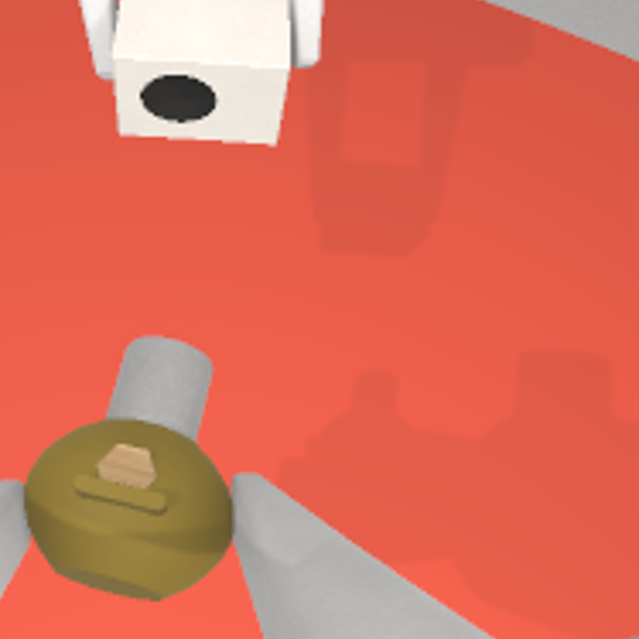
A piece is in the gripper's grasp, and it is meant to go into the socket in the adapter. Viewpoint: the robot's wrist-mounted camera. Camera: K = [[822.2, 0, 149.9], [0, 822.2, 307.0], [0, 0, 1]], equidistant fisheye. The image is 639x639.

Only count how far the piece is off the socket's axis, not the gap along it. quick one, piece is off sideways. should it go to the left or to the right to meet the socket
to the left
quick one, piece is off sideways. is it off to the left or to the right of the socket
to the right
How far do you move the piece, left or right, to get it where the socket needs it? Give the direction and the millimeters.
2.8 mm left
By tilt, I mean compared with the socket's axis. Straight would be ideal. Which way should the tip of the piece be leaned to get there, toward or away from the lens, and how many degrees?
Toward the lens, 4°
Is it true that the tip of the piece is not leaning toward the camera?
Yes
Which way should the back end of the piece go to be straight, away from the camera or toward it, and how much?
Away from the camera, 4 degrees.
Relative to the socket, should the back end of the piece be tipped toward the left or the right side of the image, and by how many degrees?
Toward the right side, 9 degrees
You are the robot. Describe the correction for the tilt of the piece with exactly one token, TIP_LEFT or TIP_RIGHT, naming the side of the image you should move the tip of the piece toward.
TIP_LEFT
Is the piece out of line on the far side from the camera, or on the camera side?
On the camera side, 4.3 mm.
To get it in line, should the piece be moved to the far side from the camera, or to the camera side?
To the far side from the camera, 4.3 mm.
